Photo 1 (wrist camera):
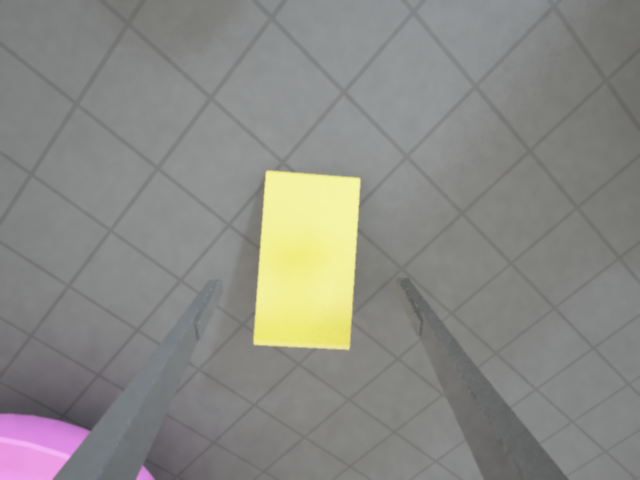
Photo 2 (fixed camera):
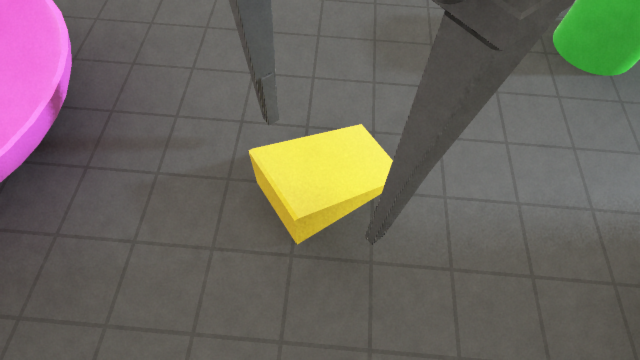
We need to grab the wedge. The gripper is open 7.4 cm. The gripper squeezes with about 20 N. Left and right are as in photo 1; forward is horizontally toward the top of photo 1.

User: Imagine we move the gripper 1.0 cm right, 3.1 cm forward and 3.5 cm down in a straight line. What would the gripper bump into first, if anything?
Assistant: The table
